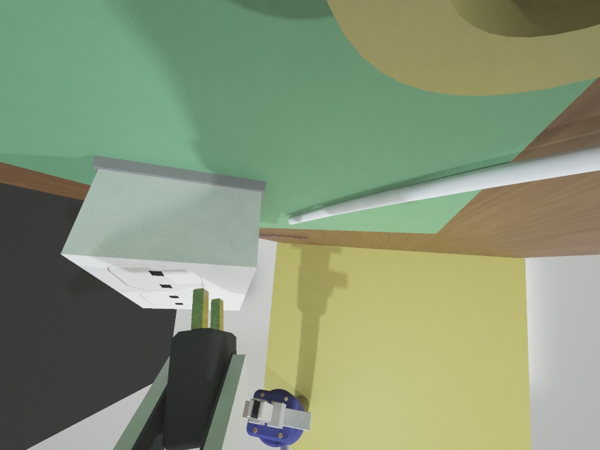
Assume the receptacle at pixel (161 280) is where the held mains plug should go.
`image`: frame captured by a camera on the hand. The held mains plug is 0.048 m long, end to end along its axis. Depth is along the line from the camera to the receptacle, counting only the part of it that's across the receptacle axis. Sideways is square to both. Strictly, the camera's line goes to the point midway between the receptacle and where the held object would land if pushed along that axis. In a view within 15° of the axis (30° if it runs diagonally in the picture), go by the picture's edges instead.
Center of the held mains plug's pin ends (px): [210, 294]
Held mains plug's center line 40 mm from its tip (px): [206, 405]
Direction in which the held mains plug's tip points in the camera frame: [-0.12, -0.89, 0.43]
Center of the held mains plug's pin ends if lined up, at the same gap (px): [157, 296]
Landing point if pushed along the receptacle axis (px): [212, 278]
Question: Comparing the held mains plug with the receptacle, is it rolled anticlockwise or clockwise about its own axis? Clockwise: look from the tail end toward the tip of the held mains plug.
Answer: Anticlockwise
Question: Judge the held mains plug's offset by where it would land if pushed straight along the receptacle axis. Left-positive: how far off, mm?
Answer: -20.7 mm
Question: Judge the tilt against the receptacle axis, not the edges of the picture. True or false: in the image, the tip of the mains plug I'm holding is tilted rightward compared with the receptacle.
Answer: False
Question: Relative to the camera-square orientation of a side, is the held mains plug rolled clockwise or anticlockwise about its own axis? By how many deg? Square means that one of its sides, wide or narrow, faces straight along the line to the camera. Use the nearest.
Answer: Anticlockwise, 17.7°
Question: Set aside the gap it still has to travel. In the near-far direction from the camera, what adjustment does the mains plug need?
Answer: Move it farther from the camera.
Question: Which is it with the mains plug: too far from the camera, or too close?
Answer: Too close to the camera, 11.6 mm.
